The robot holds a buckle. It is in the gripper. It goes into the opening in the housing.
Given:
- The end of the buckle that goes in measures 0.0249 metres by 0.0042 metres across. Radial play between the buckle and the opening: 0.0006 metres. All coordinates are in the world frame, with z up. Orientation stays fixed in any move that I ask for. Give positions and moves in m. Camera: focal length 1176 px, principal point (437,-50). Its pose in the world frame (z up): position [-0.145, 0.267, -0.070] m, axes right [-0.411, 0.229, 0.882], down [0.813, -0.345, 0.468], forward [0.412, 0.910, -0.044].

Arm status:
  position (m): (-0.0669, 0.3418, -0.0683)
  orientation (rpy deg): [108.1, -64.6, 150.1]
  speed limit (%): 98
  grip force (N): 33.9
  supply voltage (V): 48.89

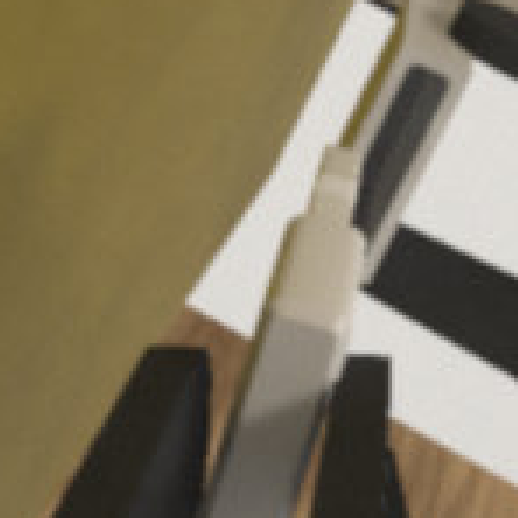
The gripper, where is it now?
(-0.0669, 0.3418, -0.0683)
